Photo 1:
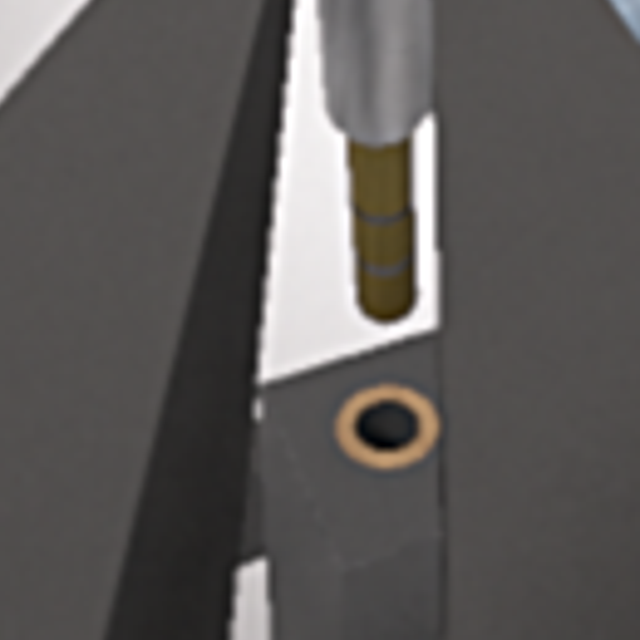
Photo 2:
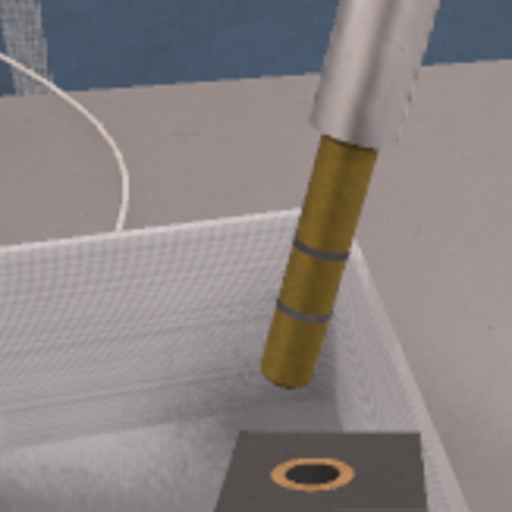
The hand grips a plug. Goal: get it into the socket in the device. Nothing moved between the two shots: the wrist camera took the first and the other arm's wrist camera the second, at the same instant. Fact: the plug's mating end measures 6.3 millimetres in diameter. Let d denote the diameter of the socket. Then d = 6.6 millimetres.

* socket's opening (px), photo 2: (312, 474)
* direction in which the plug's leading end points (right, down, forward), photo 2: [-0.27, 0.89, 0.38]
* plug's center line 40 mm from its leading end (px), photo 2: (379, 39)

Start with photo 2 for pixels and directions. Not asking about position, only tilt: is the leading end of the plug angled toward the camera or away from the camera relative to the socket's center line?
away

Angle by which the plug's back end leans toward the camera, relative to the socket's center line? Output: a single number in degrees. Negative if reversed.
8
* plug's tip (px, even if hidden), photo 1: (387, 300)
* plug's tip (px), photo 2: (284, 379)
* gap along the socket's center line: 11.1 mm
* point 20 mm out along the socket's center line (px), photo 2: (310, 308)
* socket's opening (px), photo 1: (387, 426)

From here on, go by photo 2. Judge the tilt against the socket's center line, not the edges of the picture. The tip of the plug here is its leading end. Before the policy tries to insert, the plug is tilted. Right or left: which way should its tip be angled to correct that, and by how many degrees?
Right, 15 degrees
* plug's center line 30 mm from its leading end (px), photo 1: (377, 96)
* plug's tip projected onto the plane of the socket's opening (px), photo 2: (286, 468)
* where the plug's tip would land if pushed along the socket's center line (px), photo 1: (389, 397)

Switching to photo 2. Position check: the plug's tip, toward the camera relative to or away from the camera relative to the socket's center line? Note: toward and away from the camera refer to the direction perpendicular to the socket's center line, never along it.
away
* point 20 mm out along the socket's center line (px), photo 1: (383, 247)

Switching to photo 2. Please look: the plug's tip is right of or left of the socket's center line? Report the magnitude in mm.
left, 3.1 mm

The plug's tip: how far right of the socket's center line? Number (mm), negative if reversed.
-3.1

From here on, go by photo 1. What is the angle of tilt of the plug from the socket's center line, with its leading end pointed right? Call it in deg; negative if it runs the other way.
1
